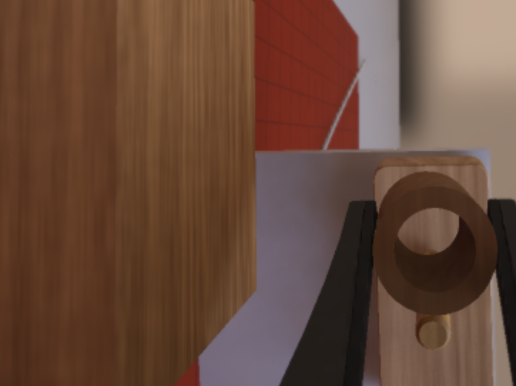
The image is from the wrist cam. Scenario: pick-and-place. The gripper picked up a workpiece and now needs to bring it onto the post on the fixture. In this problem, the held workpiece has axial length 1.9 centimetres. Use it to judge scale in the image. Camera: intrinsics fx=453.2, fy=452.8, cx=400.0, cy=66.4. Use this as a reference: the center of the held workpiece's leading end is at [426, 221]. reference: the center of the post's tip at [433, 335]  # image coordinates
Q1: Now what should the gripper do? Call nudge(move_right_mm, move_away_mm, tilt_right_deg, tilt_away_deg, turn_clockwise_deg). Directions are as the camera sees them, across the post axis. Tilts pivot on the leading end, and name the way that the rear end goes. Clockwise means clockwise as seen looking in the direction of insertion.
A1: nudge(1.0, 26.0, -4, 7, 0)
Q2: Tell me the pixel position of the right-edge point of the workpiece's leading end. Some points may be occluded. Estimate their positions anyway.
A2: [476, 220]
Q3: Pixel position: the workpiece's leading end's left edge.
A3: [377, 221]
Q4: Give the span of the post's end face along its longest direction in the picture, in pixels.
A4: 28 px
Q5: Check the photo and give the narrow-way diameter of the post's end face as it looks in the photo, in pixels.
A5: 27 px
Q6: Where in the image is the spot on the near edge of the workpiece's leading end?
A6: [425, 171]
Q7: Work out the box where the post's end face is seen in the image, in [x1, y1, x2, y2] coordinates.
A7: [419, 321, 447, 348]
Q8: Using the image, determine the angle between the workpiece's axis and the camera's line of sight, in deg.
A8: 14°
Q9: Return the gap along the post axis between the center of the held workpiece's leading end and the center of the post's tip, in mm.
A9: 3.8 mm
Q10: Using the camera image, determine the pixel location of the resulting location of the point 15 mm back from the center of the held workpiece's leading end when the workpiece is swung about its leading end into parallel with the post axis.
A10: [426, 253]
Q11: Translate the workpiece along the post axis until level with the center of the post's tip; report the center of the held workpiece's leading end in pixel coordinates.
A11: [426, 214]
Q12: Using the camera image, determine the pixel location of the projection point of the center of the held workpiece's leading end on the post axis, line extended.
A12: [433, 346]
